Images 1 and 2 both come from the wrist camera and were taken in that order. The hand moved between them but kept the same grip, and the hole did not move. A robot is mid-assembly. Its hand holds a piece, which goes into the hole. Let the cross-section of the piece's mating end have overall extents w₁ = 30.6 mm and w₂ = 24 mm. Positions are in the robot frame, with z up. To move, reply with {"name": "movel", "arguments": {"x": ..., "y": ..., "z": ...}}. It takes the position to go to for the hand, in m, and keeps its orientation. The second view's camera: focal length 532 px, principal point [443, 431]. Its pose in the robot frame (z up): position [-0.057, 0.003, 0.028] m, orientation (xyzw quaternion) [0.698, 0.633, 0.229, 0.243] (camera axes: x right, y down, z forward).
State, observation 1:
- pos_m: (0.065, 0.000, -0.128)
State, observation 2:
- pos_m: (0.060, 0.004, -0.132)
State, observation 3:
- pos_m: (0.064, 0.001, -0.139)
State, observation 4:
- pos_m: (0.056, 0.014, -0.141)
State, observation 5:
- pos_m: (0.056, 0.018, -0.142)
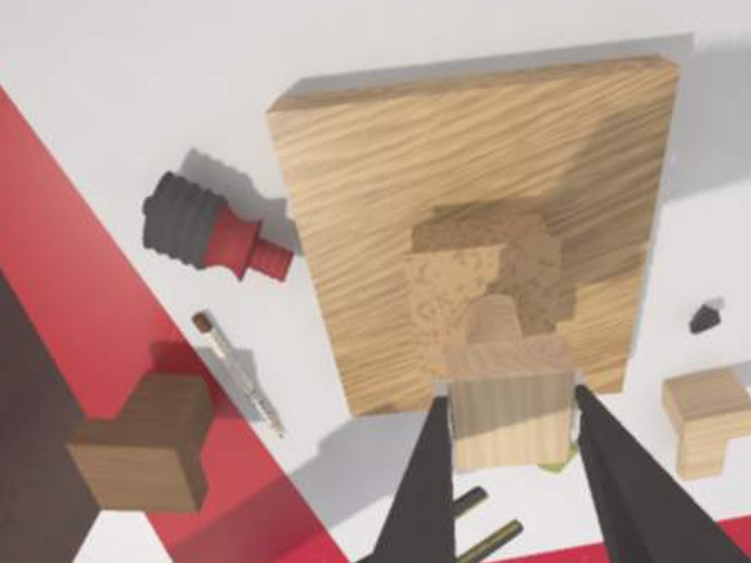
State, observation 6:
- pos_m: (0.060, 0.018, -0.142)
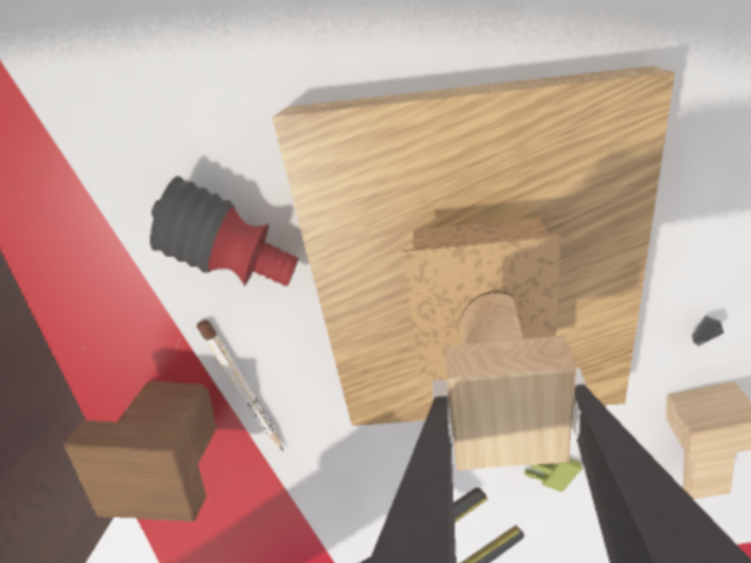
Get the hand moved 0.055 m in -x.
{"name": "movel", "arguments": {"x": 0.005, "y": 0.018, "z": -0.142}}
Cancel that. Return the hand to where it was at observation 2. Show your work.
Now at (0.060, 0.018, -0.142)
Move by (0.000, -0.014, 0.010)
x: 0.060 + 0.000 = 0.060
y: 0.018 - 0.014 = 0.004
z: -0.142 + 0.010 = -0.132
Answer: {"name": "movel", "arguments": {"x": 0.060, "y": 0.004, "z": -0.132}}
